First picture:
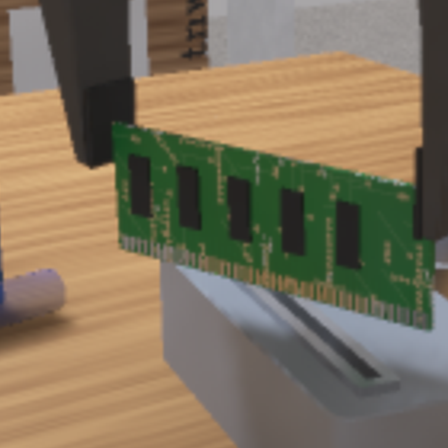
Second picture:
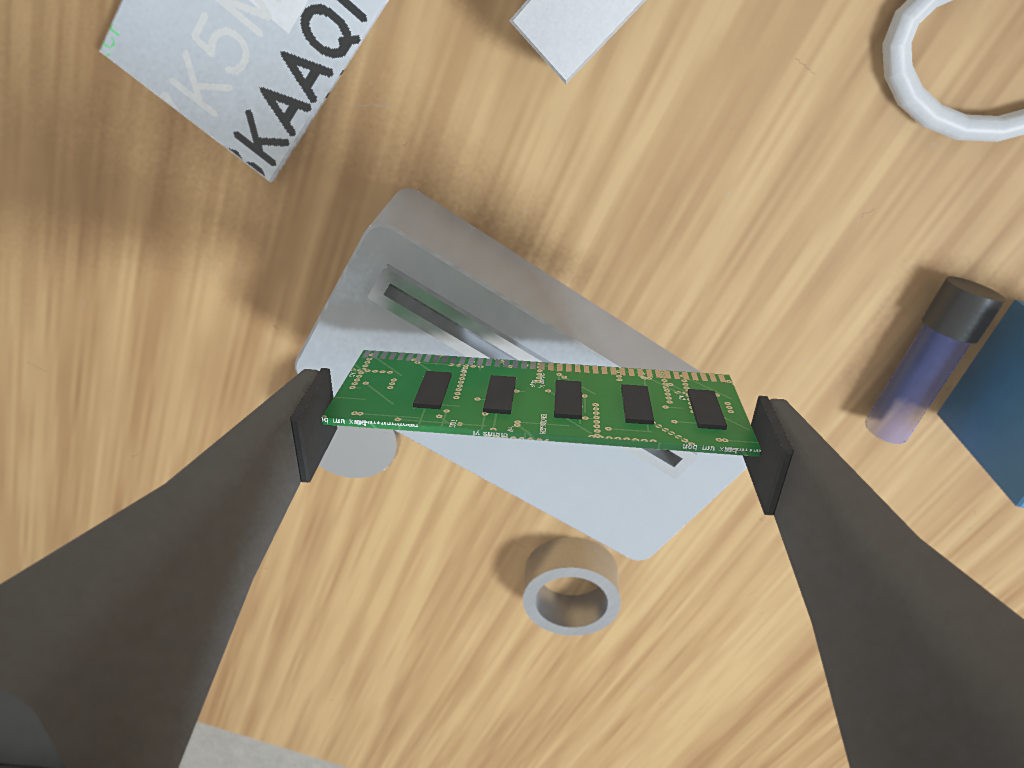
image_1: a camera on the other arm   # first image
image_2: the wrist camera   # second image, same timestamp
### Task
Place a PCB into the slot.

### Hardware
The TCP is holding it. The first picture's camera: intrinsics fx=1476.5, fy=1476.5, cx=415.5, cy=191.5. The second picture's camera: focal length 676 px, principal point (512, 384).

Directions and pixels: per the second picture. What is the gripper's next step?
Twist the PCB 30.7 degrees clockwise, as seen from its back end. Move the PCB 8.3 mm away from the camera. Then guide it straight in.
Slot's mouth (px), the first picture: (291, 305)
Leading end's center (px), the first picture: (266, 287)
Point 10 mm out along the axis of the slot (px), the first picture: (291, 262)
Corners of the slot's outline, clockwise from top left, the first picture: (218, 248), (232, 246), (382, 376), (366, 379)
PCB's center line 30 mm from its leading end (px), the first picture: (262, 153)
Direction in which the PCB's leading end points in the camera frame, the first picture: [-0.01, 0.95, 0.33]
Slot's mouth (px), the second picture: (541, 381)
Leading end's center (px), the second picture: (543, 364)
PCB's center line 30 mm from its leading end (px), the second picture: (537, 437)
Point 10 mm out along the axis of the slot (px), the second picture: (539, 402)
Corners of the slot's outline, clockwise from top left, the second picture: (390, 283), (682, 458), (673, 467), (384, 295)
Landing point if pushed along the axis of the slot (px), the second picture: (544, 350)
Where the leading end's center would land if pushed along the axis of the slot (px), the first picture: (267, 316)
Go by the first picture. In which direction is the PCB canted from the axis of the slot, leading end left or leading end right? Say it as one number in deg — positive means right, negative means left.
0.6
